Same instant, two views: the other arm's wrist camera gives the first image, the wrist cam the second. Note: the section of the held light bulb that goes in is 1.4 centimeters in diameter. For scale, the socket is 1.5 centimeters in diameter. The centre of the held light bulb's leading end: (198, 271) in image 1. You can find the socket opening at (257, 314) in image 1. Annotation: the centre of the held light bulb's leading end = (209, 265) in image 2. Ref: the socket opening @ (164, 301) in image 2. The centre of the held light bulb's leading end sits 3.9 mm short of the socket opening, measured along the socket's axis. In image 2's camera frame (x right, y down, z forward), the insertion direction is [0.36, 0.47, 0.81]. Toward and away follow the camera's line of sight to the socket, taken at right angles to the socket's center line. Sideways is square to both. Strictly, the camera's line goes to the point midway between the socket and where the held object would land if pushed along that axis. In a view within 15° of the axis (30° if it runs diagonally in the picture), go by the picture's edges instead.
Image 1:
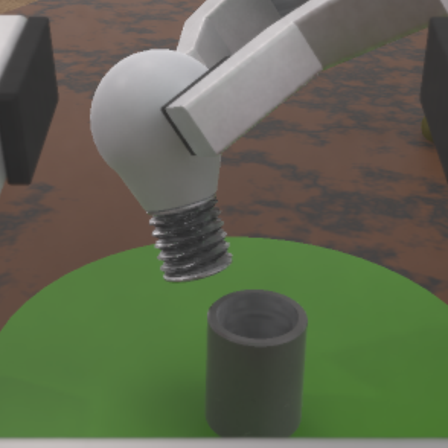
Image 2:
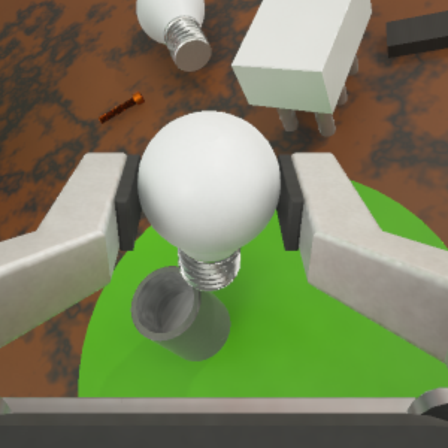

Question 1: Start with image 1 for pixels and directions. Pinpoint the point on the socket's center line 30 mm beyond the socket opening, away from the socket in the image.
(264, 162)

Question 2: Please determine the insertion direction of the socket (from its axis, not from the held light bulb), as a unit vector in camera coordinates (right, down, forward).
[-0.03, 0.94, 0.33]

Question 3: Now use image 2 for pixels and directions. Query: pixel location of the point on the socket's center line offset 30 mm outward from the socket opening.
(96, 251)

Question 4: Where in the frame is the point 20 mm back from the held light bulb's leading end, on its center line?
(209, 215)

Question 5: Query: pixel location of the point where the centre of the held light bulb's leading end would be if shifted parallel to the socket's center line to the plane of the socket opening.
(214, 272)

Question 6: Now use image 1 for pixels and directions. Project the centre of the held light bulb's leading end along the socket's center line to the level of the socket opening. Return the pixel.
(198, 288)

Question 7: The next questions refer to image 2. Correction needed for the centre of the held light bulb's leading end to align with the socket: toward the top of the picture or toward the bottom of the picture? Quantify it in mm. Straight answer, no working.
12.9 mm down

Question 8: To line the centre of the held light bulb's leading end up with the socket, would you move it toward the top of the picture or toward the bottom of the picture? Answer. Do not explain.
down

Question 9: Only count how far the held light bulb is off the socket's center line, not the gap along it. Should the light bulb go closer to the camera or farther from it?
Farther

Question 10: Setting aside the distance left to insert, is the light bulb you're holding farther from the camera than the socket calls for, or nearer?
Nearer

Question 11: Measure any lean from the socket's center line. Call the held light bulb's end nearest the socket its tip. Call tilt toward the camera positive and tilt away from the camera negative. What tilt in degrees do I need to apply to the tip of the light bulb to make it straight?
+11°

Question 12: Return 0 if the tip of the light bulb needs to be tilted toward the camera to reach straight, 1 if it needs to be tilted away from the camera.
0

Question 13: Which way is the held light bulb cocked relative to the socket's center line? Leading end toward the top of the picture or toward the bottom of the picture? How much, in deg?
19° down

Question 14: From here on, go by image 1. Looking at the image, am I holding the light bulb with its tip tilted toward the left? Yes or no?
No
